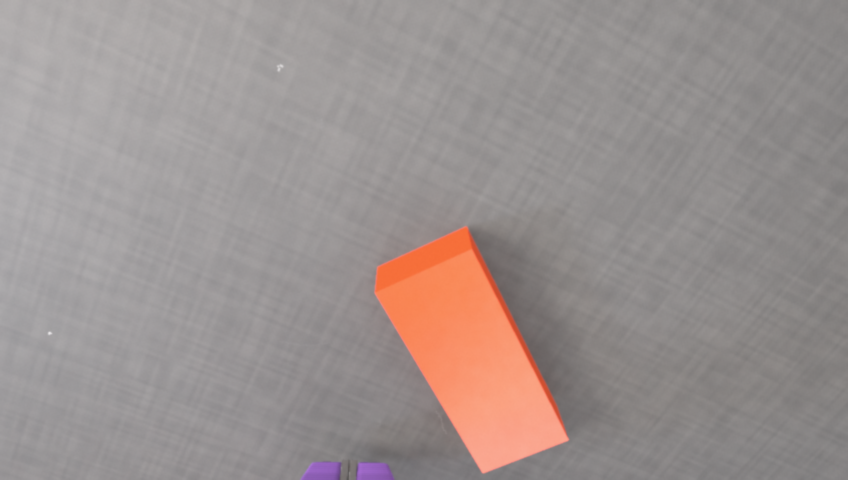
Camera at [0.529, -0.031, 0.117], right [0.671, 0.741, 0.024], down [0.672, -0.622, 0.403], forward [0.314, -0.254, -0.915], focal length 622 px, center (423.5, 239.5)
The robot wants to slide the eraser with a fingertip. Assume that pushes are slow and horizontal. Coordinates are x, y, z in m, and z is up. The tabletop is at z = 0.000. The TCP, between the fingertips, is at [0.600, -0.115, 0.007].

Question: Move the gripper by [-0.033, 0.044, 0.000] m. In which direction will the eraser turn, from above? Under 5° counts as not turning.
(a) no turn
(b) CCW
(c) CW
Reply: c

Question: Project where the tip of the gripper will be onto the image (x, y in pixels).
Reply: [389, 266]

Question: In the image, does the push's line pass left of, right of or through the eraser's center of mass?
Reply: Left of it
